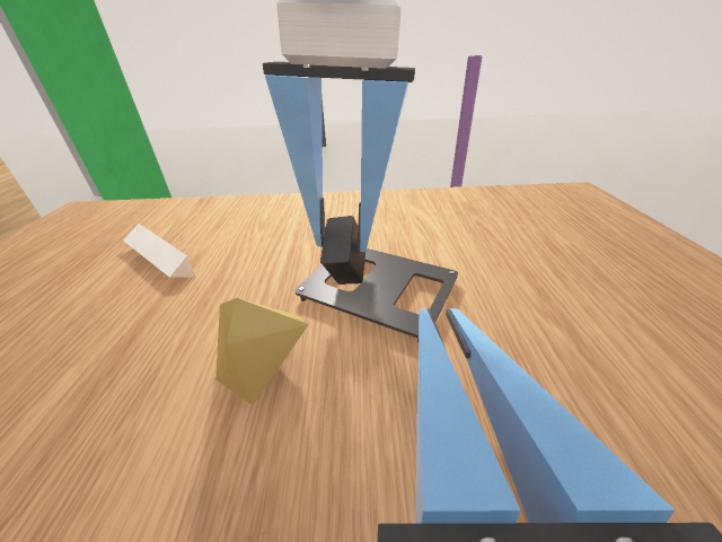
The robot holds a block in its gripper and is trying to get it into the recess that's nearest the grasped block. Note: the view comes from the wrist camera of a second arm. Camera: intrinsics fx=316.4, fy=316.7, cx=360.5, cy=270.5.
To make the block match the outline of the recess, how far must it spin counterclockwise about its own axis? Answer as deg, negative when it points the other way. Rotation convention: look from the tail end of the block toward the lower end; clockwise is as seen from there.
-19
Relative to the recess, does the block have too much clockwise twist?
No.
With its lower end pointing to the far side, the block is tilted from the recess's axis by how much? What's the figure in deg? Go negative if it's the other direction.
25
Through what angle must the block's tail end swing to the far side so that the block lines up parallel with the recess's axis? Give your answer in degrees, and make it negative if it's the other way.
25
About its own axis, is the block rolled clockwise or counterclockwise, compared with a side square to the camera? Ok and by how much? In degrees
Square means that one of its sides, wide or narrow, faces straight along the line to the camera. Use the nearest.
34° clockwise
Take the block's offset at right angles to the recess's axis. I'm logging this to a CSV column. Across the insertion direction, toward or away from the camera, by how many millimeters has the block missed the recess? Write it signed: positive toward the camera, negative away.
4.0
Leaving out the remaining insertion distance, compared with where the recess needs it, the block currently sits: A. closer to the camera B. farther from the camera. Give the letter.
A
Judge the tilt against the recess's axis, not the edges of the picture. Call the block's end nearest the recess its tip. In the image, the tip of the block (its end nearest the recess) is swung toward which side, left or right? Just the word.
right
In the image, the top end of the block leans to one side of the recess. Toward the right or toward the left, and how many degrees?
Toward the left, 16°
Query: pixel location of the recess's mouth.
(351, 272)
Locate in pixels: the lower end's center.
(352, 262)
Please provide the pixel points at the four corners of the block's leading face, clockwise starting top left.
(342, 242), (366, 240), (362, 283), (337, 284)
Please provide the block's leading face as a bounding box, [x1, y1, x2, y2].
[337, 240, 366, 284]
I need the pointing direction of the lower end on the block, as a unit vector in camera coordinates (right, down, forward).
[0.28, 0.45, 0.85]
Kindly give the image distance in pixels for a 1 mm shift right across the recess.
1.1
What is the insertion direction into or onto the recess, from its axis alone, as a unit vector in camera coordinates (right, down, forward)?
[0.03, 0.82, 0.58]
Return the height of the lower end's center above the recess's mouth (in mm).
14.1
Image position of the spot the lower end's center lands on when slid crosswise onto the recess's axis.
(350, 259)
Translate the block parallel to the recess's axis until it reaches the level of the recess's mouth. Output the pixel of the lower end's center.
(352, 274)
